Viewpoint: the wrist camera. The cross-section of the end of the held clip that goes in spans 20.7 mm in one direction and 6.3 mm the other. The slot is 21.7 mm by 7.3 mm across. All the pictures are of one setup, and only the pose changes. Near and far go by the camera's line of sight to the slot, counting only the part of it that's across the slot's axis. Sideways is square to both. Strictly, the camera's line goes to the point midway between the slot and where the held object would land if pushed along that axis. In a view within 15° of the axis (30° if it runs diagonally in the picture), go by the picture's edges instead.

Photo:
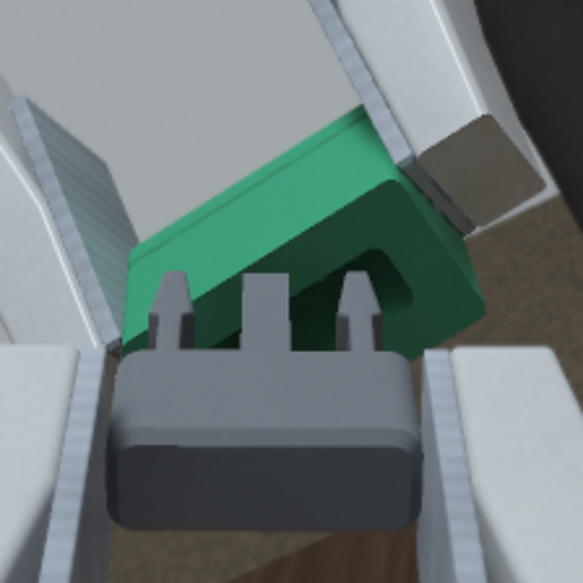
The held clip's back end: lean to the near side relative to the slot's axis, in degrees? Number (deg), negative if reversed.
-2
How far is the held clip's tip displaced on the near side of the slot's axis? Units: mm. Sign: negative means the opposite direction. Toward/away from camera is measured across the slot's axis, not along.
6.9
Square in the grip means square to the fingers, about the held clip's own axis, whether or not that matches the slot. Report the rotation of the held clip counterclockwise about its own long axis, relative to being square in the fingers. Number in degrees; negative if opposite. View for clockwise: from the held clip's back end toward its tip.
0
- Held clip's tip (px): x=265, y=302
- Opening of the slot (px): x=304, y=330
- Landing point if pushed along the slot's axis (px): x=263, y=268
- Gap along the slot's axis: 7.5 mm

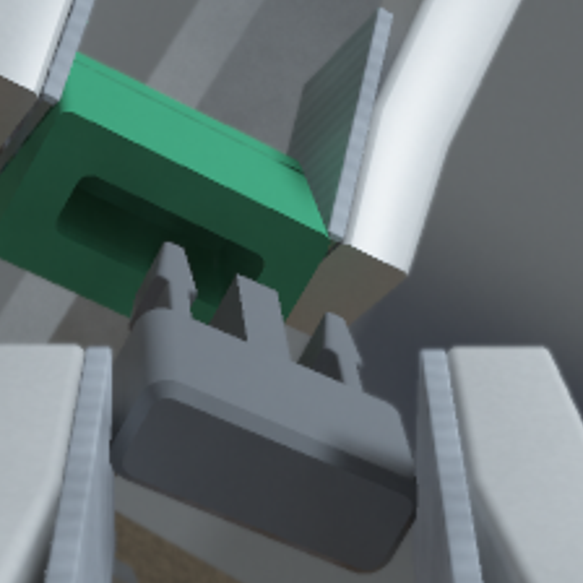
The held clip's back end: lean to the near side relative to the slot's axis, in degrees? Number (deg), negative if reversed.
-1
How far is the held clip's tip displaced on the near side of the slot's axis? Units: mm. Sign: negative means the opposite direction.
2.3
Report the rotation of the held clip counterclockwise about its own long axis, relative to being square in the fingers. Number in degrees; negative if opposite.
-27
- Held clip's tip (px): x=240, y=308
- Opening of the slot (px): x=160, y=245
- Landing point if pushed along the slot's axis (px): x=215, y=211
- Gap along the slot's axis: 24.5 mm

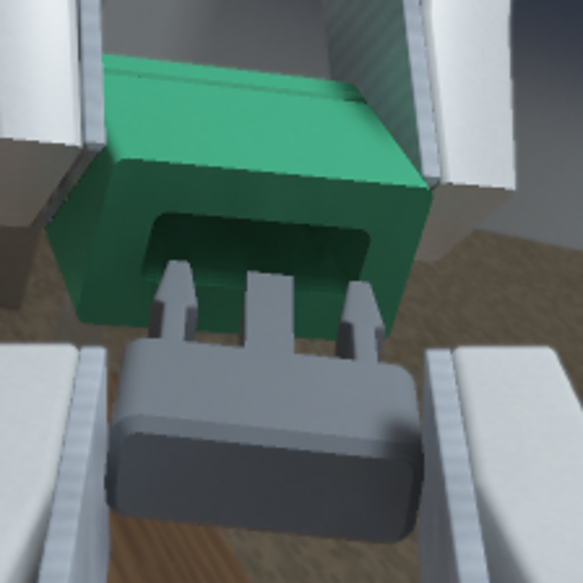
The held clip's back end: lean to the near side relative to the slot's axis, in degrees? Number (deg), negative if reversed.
12
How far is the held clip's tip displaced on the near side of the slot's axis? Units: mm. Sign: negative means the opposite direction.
-1.7
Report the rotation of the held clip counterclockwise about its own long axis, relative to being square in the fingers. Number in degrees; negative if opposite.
-7
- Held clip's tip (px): x=265, y=302
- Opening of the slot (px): x=257, y=254
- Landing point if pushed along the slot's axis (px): x=251, y=275
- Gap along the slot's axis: 4.8 mm

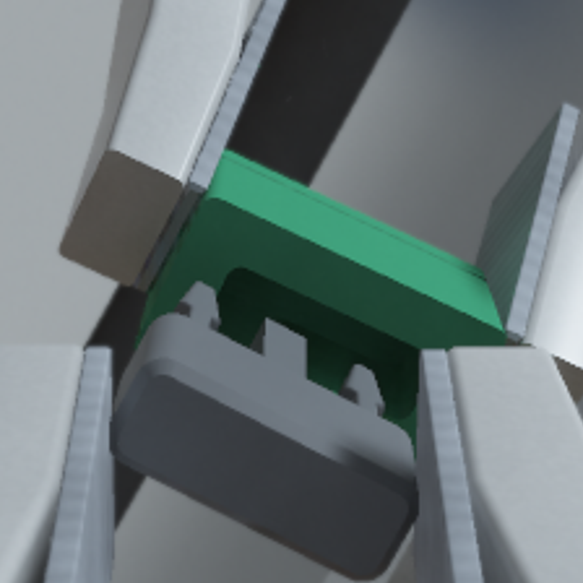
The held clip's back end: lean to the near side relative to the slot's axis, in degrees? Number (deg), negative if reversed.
0
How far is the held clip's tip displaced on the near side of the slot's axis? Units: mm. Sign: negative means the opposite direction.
0.5
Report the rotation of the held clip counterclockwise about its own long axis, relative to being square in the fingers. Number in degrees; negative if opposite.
-28
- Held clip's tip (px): x=269, y=355
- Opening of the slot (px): x=320, y=344
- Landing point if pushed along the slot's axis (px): x=270, y=338
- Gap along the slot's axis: 5.6 mm

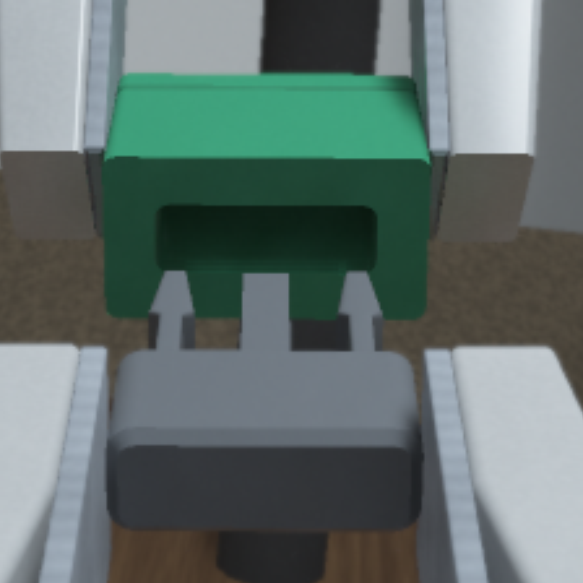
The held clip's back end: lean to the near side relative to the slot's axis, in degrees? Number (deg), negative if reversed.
0
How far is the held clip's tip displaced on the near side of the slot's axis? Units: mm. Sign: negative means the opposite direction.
0.0
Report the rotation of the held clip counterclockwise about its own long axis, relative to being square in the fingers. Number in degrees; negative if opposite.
0
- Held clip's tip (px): x=265, y=302
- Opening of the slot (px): x=266, y=239
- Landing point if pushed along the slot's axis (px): x=266, y=239
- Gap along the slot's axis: 13.3 mm

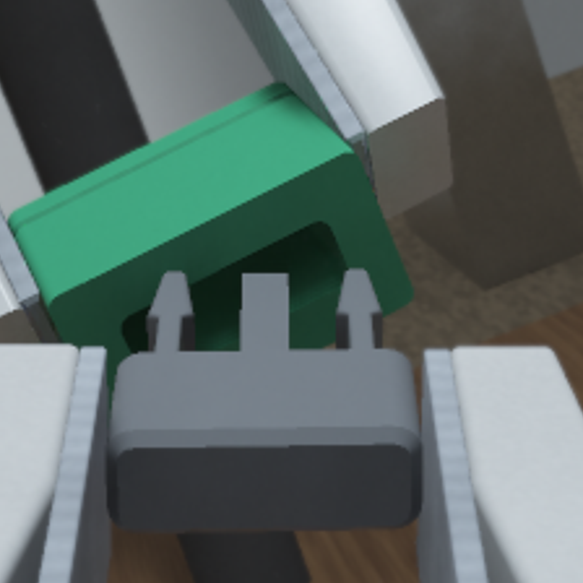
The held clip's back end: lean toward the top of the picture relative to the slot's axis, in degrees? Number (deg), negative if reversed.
-3
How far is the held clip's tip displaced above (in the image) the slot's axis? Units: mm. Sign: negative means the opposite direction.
1.0
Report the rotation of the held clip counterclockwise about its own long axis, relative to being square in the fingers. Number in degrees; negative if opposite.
1
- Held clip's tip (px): x=265, y=302
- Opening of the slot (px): x=236, y=301
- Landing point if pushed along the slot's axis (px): x=256, y=289
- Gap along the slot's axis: 3.2 mm

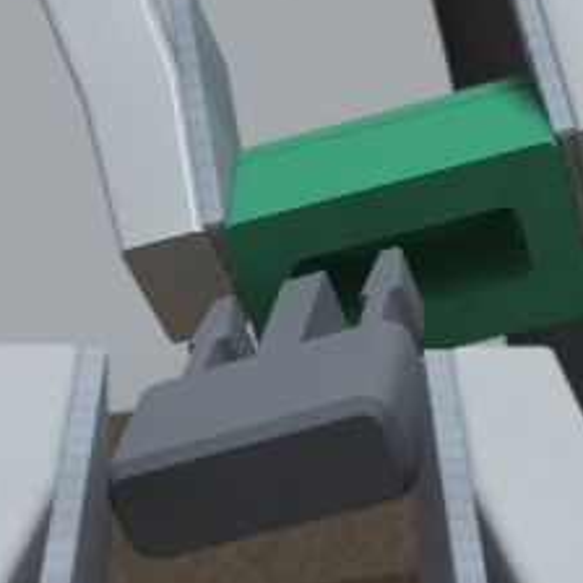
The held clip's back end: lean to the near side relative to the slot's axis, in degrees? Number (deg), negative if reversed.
-5
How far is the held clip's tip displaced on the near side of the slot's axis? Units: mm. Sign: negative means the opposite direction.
-1.8
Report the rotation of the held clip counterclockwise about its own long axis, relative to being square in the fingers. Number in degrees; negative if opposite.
23
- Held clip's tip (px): x=317, y=303
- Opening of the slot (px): x=411, y=269
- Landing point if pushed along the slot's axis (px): x=317, y=292
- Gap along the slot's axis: 2.9 mm

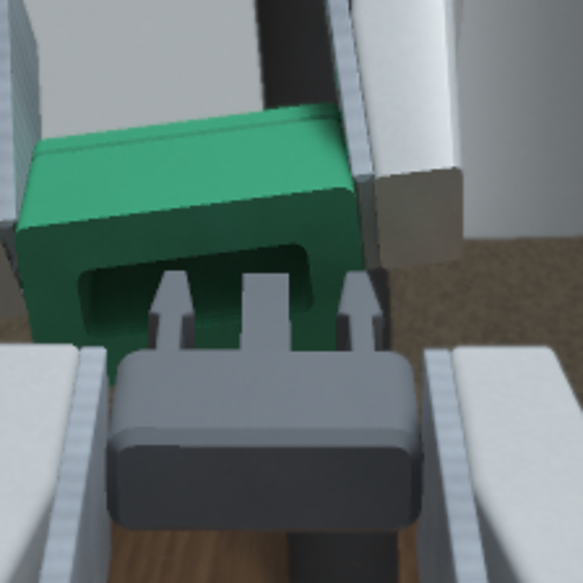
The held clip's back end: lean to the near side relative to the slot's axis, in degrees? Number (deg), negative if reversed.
-1
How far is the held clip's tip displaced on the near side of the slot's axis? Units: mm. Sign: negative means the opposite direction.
0.8
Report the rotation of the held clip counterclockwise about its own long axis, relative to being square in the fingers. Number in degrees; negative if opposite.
0
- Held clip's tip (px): x=265, y=302
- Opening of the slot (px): x=195, y=292
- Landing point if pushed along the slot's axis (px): x=264, y=282
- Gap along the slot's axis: 4.3 mm
